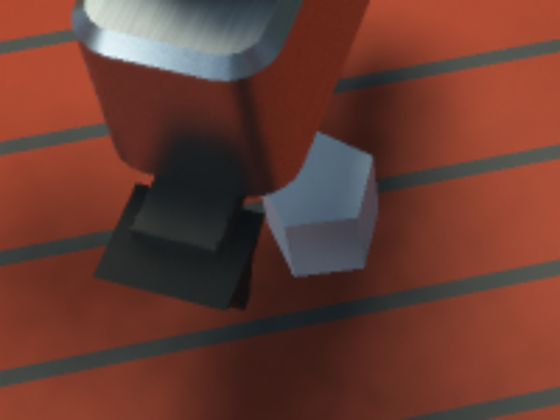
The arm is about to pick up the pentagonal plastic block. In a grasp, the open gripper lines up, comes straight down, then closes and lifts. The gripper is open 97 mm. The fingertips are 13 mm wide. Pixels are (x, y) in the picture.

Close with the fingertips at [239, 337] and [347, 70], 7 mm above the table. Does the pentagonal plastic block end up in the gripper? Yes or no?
Yes
